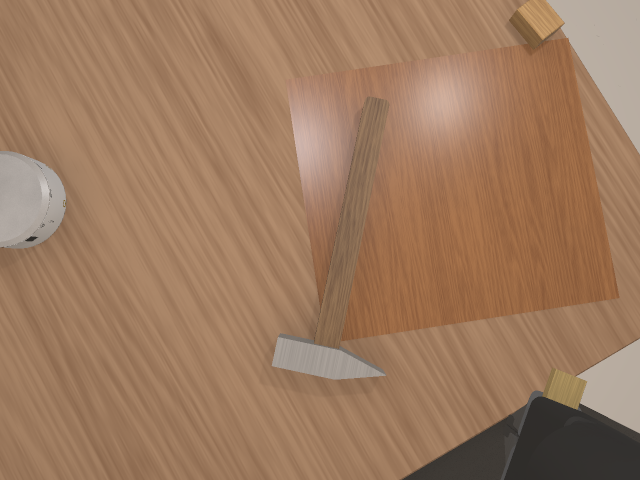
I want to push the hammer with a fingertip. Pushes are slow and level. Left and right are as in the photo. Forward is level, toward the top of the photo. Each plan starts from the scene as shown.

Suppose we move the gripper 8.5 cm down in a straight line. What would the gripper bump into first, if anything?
Nothing

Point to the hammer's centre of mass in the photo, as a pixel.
(324, 339)

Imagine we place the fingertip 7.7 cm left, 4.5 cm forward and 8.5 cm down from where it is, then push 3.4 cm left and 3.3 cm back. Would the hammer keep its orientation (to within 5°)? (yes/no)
no

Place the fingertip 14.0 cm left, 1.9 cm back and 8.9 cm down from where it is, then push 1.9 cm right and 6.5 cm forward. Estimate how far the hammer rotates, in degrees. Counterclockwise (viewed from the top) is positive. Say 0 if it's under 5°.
16

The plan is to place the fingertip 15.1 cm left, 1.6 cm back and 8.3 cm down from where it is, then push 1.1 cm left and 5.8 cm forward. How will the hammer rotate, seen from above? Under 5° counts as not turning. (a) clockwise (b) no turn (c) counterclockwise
a

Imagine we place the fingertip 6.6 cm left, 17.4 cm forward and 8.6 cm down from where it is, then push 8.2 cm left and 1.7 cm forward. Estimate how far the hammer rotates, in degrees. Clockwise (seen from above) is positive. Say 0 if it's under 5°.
-26

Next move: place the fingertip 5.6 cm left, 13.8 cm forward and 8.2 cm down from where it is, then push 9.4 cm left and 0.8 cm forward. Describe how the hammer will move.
It slides, and turns counterclockwise by about 30° (seen from above).

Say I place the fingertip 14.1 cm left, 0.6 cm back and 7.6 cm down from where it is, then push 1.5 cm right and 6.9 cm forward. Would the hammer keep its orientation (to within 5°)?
Yes

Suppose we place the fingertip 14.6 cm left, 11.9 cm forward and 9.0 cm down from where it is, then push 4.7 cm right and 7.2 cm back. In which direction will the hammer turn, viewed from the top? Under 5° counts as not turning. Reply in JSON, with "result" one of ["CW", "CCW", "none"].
{"result": "CW"}
